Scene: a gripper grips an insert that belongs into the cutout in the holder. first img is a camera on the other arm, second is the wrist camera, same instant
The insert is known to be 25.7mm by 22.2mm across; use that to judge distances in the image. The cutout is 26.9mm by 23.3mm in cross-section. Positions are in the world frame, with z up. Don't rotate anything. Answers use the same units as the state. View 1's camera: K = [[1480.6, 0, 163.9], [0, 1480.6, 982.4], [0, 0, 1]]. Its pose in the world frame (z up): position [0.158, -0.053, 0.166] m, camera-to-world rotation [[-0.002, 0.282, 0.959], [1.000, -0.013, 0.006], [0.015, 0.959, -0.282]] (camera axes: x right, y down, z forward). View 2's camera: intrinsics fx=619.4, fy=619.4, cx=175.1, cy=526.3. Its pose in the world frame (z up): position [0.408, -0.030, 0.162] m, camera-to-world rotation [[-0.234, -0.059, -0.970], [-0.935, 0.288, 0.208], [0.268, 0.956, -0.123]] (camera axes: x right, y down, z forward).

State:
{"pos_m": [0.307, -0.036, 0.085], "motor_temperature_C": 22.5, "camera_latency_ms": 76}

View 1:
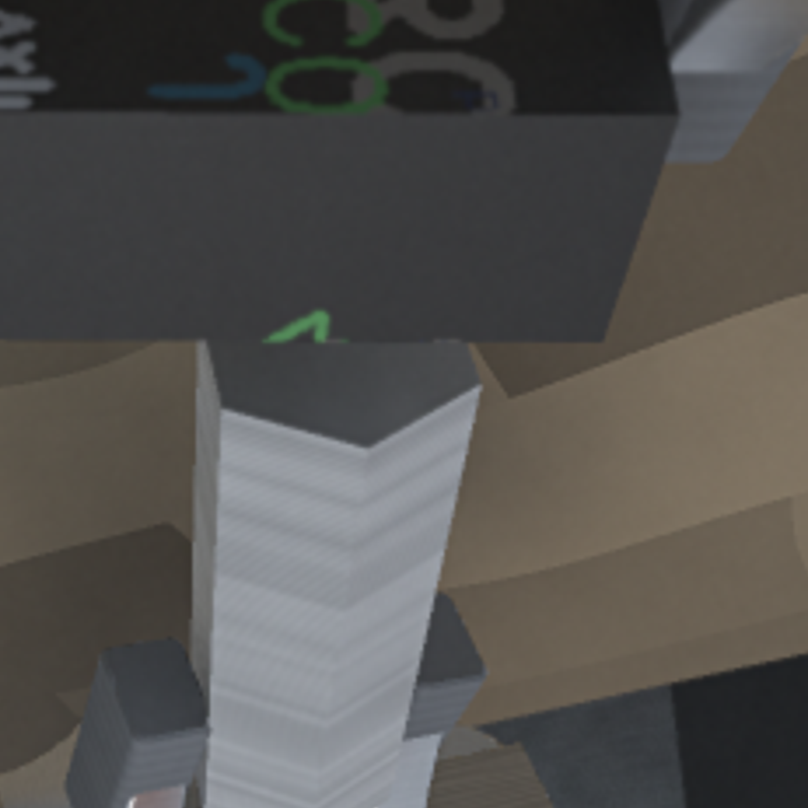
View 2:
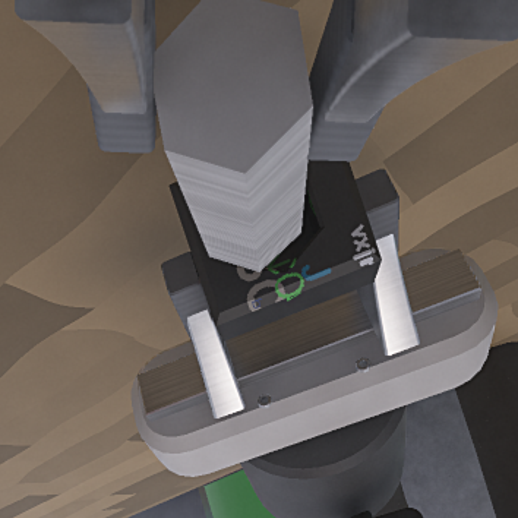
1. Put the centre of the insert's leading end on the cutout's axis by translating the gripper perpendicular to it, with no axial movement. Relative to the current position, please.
[0.000, -0.005, -0.003]

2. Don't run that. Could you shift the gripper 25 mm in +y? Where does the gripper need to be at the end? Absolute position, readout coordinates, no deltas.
[0.307, -0.011, 0.085]

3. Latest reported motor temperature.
22.5 C
